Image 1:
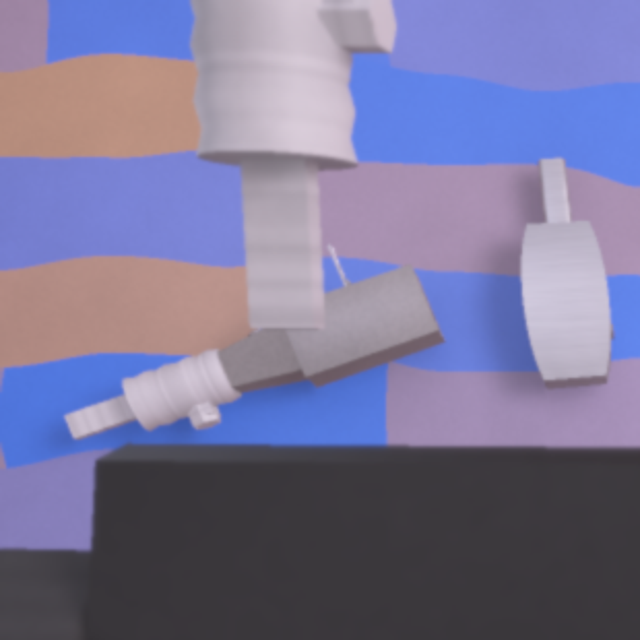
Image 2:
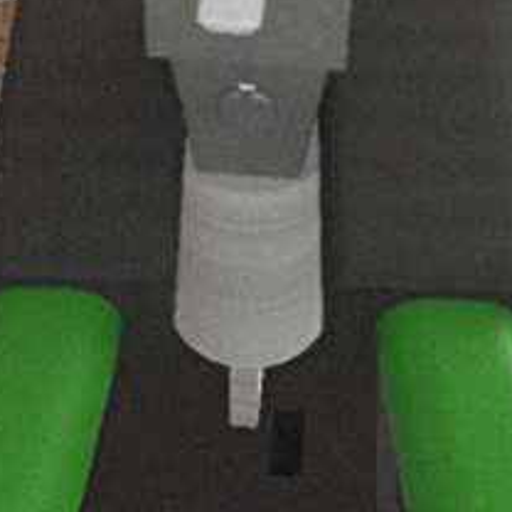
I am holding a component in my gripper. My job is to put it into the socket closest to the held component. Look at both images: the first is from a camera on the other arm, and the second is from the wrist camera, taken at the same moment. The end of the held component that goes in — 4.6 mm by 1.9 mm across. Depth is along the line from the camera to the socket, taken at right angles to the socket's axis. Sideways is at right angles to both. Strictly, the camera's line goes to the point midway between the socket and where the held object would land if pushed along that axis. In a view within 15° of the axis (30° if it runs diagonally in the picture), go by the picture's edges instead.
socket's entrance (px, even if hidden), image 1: (305, 455)
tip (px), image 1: (287, 328)
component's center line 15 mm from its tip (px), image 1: (276, 112)
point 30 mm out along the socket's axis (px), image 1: (319, 38)
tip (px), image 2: (246, 397)
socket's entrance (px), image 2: (286, 442)
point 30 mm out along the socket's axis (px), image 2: (210, 178)
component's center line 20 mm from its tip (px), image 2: (250, 216)
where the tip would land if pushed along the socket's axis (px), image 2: (268, 468)
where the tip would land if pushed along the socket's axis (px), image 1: (283, 457)

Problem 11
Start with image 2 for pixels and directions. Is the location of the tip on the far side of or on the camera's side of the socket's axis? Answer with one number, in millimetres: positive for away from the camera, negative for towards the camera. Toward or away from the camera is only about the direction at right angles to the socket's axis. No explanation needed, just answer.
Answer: -1.6

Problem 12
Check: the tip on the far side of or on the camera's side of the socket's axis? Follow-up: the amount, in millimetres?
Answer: camera's side, 1.6 mm

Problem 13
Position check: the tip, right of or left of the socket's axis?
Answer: left

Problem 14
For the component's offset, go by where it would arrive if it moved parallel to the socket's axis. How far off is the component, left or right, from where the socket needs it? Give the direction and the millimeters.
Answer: 1.8 mm left

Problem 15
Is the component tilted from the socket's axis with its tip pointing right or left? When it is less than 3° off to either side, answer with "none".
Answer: left

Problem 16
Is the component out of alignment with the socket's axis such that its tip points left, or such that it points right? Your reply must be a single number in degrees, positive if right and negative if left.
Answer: -10.0

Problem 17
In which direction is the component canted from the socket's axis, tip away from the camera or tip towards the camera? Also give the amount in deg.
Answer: away, 3.6°

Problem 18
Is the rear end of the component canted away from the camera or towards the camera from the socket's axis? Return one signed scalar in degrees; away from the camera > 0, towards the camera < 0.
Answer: -3.6

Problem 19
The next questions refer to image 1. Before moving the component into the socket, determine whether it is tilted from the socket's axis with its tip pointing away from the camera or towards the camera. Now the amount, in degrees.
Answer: away, 9.6°

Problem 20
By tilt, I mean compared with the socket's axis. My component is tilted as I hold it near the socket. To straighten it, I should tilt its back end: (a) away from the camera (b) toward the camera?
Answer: a

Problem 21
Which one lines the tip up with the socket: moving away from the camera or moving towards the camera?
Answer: towards

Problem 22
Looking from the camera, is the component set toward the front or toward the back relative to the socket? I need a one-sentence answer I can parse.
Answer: It is set toward the back.
